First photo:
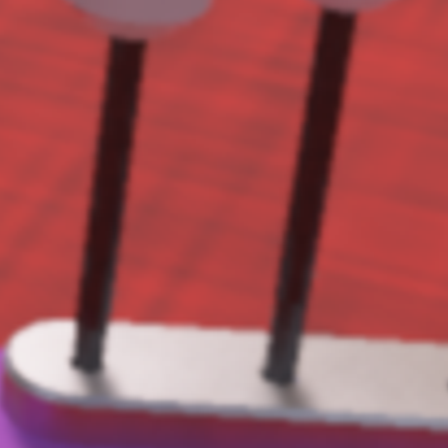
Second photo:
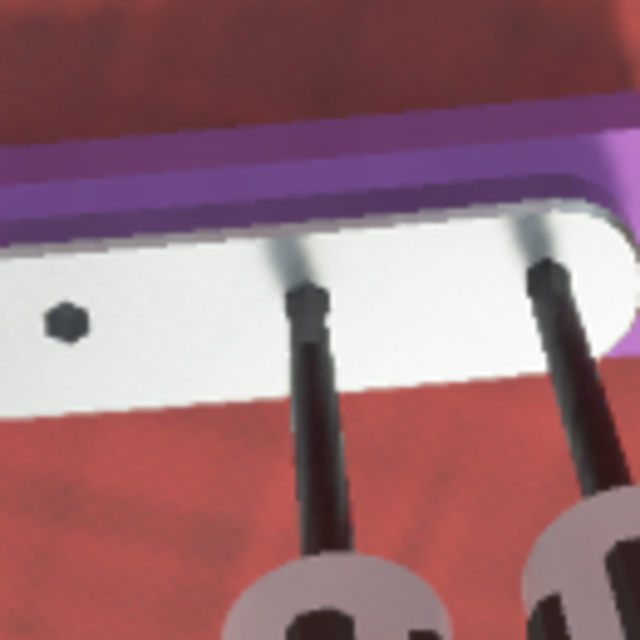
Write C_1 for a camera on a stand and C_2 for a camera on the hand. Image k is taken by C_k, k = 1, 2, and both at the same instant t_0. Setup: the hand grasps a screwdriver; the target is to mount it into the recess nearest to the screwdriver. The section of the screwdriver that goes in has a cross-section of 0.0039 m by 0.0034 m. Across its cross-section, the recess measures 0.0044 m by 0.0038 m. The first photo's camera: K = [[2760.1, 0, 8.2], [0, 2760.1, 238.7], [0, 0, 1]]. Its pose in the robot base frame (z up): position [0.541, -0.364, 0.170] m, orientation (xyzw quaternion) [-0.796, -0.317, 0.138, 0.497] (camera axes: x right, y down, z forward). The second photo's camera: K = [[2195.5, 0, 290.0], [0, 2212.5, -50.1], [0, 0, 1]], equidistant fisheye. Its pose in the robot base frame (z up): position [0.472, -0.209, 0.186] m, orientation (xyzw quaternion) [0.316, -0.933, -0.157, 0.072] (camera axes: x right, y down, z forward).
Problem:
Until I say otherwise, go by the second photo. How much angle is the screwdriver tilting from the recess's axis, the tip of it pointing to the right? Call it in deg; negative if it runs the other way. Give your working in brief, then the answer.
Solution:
Tip at [305, 304]
30 mm back along its center line: [323, 499]
If it were straight, that would be at [322, 501]
The difference has a component of 0.9 px to the right
At about 13.61 px/mm, that's 0.9 / 13.61 = 0.1 mm
Its rear end leans asin(0.1 / 30) = 0° that way
Answer: 0
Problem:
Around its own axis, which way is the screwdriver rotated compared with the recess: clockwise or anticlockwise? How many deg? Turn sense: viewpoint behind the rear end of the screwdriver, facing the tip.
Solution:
Unclear from this view: probably between 9° clockwise and 20° anticlockwise. I'd look again from closer, or from another side.
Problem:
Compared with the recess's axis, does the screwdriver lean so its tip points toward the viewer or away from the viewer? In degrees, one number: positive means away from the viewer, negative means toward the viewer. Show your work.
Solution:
If it were straight, the screwdriver would be seen about 29° from end-on
It's seen about 29° from end-on
Its rear end leans 29 - 29 = 0°
Answer: 0
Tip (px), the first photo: [279, 374]
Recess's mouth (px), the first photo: [277, 375]
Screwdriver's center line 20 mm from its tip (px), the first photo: [306, 211]
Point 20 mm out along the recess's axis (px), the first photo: [305, 211]
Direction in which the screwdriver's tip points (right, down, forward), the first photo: [-0.09, 0.88, 0.47]
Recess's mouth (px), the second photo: [307, 303]
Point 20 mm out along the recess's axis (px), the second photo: [317, 428]
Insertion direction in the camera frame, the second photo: [-0.04, -0.34, 0.94]
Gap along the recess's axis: 0.2 mm
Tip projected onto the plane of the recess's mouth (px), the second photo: [305, 303]
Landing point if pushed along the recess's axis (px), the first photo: [278, 376]
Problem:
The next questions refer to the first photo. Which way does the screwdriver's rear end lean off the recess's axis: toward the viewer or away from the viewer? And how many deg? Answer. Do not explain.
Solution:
0°
